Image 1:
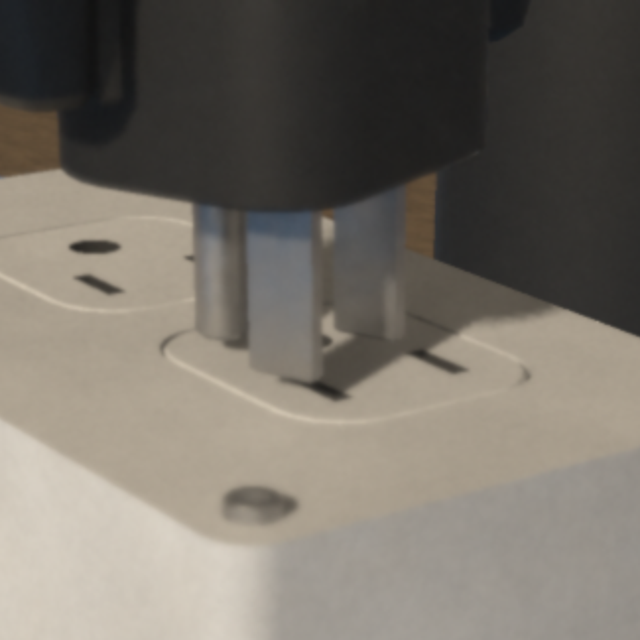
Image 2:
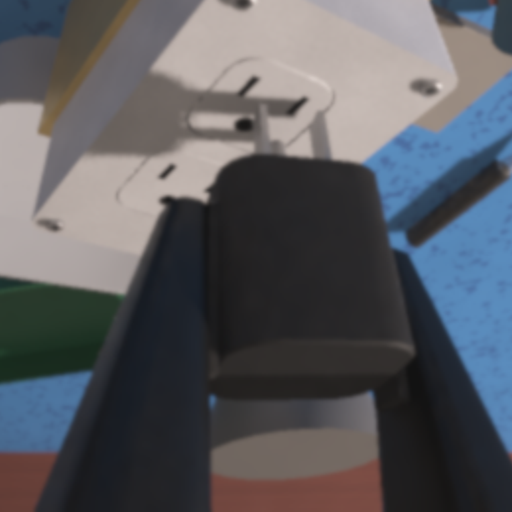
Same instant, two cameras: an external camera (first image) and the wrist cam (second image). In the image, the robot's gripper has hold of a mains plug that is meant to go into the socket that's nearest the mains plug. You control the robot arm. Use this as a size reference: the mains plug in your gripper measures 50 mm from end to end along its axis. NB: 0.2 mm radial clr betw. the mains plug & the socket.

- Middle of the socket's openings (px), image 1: [343, 358]
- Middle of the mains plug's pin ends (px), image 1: [278, 345]
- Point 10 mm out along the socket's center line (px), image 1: [346, 247]
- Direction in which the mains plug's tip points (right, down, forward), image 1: [0.01, 0.93, 0.38]
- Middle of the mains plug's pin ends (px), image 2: [281, 129]
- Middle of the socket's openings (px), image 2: [259, 109]
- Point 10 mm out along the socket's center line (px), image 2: [262, 147]
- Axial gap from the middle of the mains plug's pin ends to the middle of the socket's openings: 2.1 mm
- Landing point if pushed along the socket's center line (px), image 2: [280, 121]
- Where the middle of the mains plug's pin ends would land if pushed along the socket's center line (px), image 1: [278, 368]
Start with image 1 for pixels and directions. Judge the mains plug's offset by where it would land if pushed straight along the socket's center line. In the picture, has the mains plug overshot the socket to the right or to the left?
It has overshot to the left.
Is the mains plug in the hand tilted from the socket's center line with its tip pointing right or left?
Right
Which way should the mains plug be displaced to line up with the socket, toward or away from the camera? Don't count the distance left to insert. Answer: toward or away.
away
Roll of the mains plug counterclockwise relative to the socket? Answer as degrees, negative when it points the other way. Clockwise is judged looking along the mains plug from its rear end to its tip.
20
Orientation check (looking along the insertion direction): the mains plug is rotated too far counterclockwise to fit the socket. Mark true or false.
True
